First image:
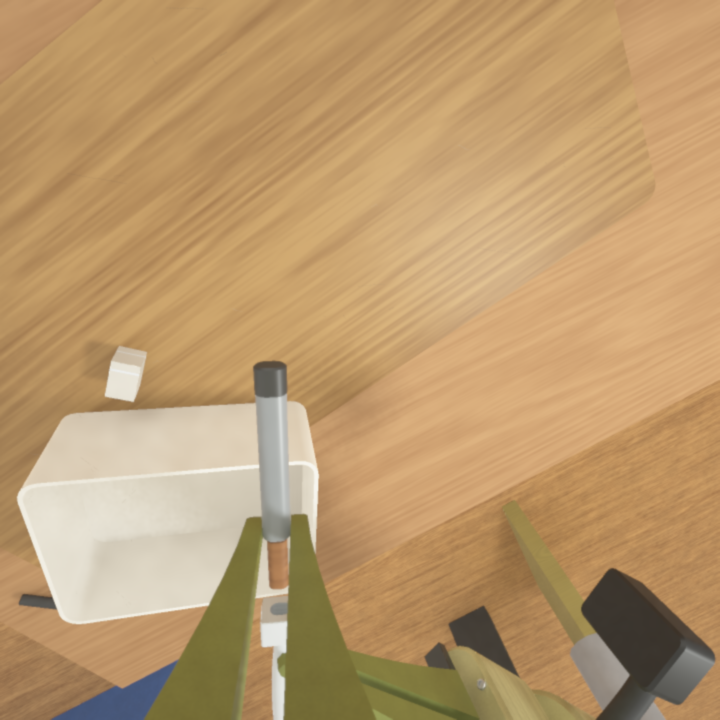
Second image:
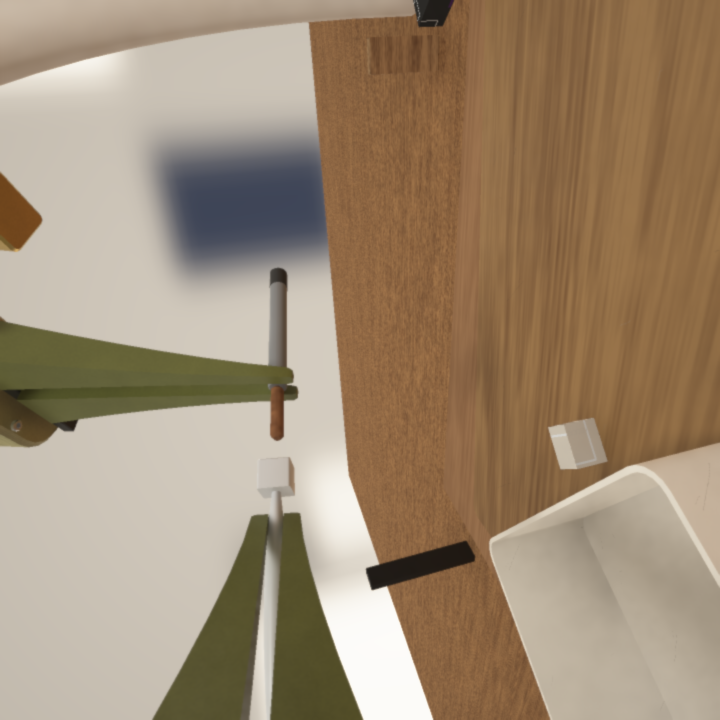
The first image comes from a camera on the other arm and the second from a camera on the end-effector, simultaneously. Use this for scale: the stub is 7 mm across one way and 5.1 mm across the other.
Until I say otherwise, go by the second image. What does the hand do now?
It's lined up and straight, so guide it straight on.
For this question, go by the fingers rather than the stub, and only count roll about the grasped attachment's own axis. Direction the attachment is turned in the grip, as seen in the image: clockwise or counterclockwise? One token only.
counterclockwise
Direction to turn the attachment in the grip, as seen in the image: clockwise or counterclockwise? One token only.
clockwise
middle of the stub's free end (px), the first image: (279, 586)
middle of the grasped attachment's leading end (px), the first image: (280, 608)
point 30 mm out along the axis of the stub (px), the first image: (281, 649)
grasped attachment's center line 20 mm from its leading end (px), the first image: (282, 649)
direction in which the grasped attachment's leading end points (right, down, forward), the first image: [0.02, -0.95, -0.32]
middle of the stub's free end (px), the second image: (277, 438)
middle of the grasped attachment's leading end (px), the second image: (276, 463)
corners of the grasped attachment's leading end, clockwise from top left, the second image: (257, 459), (289, 456), (294, 468), (264, 470)
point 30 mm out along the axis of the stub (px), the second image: (276, 518)
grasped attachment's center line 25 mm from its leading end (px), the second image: (276, 533)
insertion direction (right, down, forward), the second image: [-0.08, -0.86, 0.51]
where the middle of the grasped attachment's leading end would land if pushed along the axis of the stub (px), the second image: (276, 438)
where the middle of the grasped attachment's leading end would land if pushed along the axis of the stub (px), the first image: (279, 586)
